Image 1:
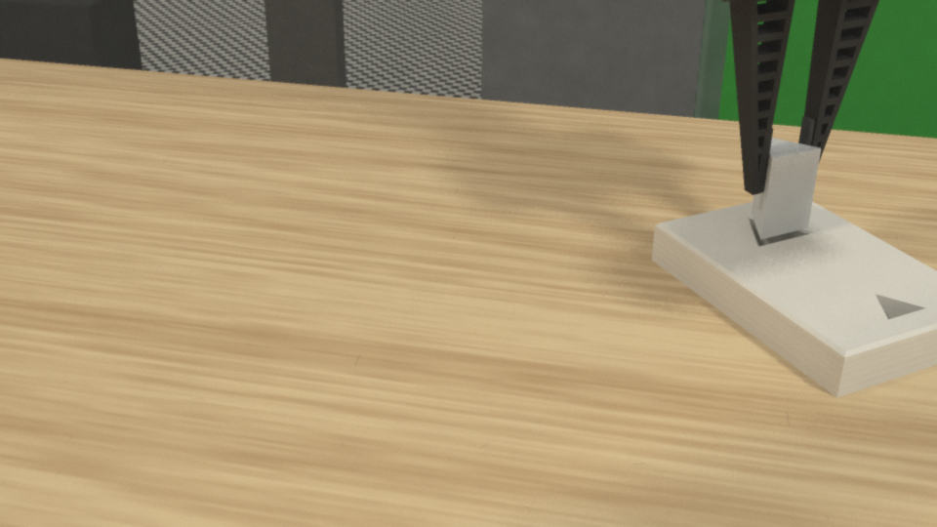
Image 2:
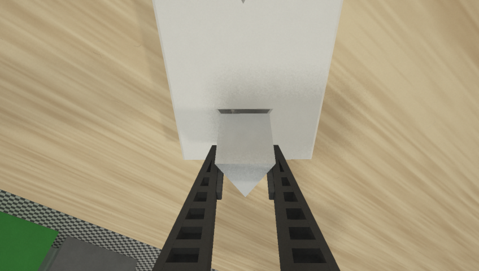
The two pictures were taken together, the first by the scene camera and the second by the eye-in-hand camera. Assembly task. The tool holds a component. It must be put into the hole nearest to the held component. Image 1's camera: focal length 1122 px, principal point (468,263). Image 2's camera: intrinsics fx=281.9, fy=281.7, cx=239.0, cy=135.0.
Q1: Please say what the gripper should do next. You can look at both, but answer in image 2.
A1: It's lined up and straight, so slide it straight in.
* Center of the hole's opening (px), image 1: (773,231)
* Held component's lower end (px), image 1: (773,226)
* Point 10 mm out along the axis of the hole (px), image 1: (775,212)
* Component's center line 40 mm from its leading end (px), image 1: (784,150)
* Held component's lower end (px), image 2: (244,124)
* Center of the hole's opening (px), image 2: (244,122)
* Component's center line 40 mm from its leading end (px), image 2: (245,173)
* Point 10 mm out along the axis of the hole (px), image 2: (244,132)
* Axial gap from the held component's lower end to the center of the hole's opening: 3 mm
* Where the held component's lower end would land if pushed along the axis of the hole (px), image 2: (244,122)
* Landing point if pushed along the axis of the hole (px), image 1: (772,231)
